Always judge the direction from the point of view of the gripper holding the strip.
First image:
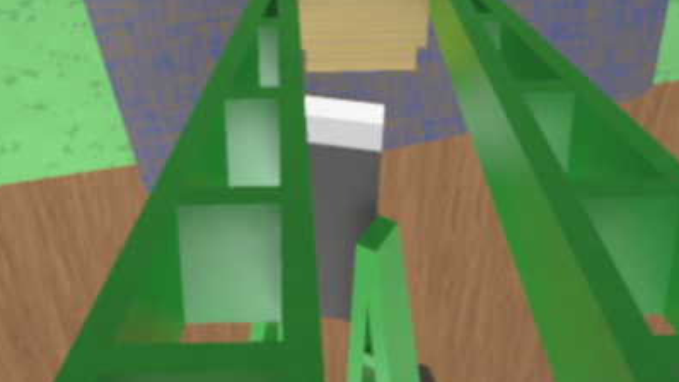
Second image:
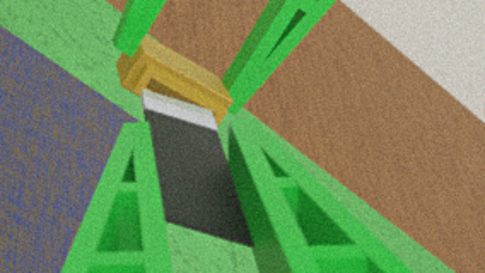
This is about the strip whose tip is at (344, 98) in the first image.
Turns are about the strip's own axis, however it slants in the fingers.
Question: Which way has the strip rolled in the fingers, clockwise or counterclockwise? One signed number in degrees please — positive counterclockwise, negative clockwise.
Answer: -20.3
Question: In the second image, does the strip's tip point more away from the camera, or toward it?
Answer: away
